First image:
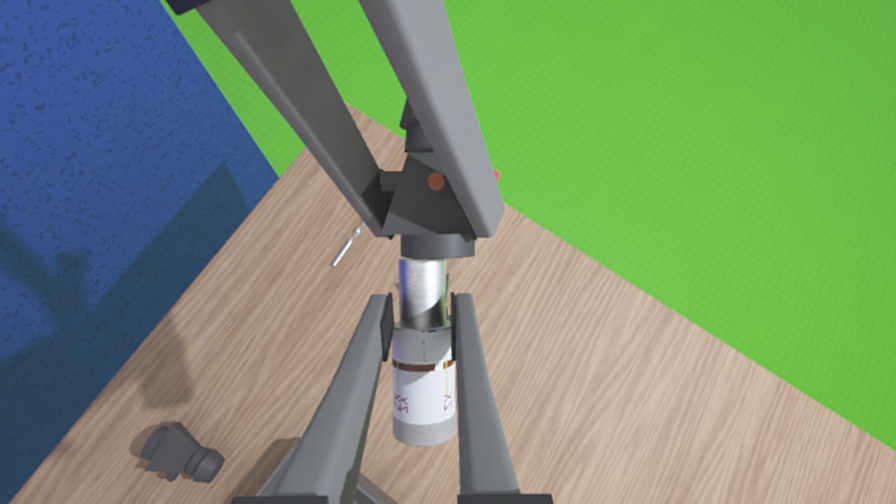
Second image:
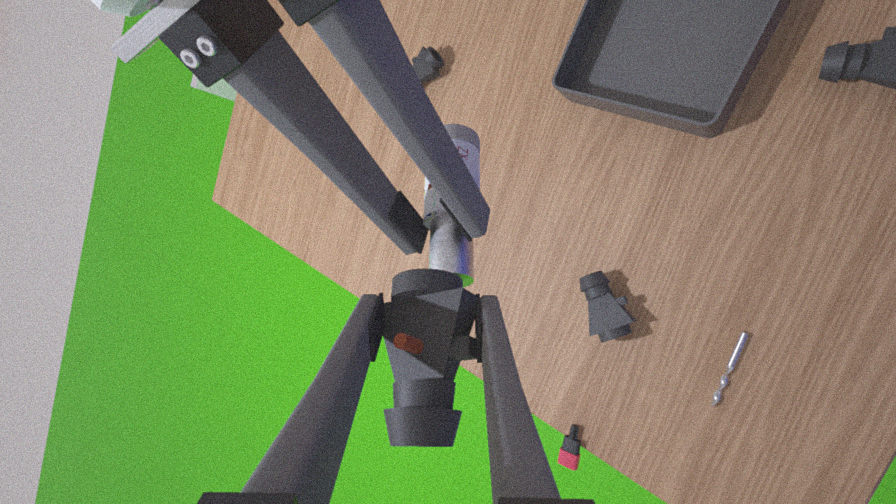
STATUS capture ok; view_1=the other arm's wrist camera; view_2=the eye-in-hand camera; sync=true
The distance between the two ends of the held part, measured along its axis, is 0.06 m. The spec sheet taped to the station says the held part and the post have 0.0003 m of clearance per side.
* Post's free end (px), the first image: [421, 258]
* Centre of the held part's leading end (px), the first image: [437, 256]
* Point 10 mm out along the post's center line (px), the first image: [421, 233]
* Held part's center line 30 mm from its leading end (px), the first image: [437, 176]
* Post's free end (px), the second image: [451, 280]
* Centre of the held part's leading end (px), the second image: [427, 281]
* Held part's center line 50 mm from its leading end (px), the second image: [422, 415]
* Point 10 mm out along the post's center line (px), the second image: [450, 304]
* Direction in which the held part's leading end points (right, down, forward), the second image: [0.02, -0.91, 0.41]
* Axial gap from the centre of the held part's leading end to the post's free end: 1 mm
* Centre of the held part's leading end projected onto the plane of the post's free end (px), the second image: [427, 278]
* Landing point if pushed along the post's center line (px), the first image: [437, 259]
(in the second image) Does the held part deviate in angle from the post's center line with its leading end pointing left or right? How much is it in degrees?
0.0°
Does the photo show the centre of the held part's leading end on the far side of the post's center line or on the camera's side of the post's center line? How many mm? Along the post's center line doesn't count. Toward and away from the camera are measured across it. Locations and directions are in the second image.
Camera's side, 2 mm
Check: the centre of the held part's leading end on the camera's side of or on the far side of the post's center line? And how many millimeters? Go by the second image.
Camera's side, 2 mm
